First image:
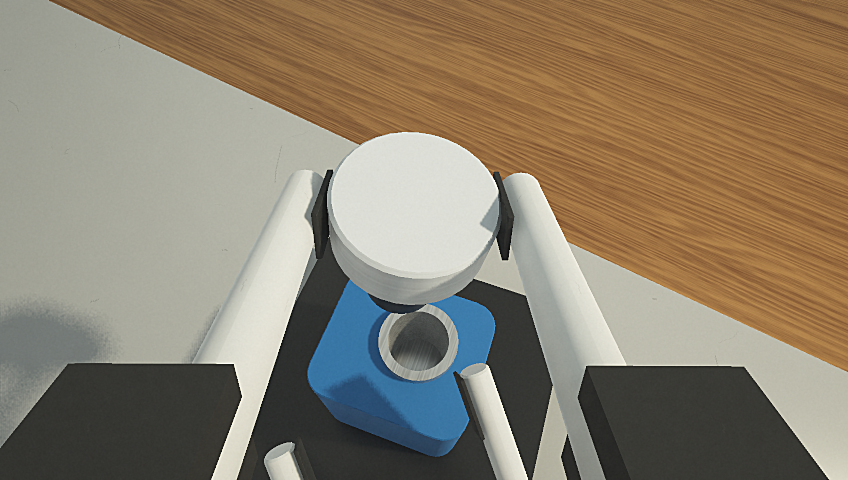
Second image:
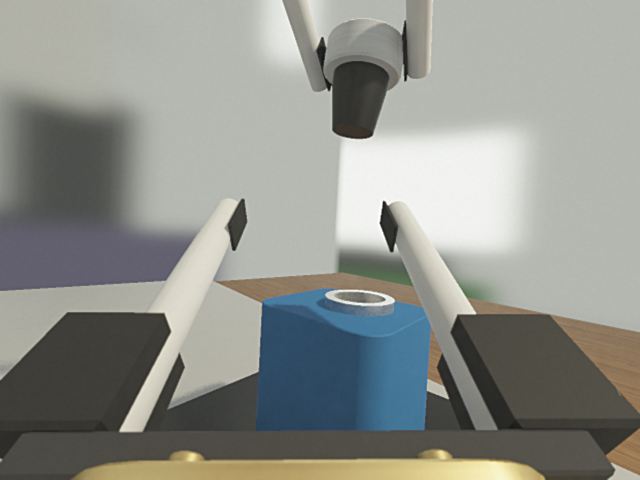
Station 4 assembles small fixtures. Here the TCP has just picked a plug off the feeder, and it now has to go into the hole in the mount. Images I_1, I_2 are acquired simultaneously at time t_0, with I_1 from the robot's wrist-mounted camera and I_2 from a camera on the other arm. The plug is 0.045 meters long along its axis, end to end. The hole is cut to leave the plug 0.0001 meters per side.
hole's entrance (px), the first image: (418, 340)
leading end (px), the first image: (400, 280)
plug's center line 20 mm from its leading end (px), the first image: (406, 249)
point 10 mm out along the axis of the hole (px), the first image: (418, 333)
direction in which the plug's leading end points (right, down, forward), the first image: [-0.12, 0.49, 0.86]
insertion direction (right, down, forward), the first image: [-0.03, 0.49, 0.87]
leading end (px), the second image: (352, 132)
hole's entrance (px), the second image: (359, 296)
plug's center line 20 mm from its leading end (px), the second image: (358, 94)
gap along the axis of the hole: 89.1 mm
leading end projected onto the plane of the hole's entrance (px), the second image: (343, 298)
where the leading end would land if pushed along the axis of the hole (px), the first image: (403, 359)
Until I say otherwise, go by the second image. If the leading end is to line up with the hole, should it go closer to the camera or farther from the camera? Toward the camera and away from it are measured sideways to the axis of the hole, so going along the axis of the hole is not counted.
farther
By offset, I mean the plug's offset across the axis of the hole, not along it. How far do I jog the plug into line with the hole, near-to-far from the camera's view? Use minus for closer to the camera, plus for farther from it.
+7.2 mm
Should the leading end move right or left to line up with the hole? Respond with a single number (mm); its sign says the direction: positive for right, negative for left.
8.8
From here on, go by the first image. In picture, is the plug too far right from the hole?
No
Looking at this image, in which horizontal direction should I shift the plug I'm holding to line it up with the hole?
To the right.
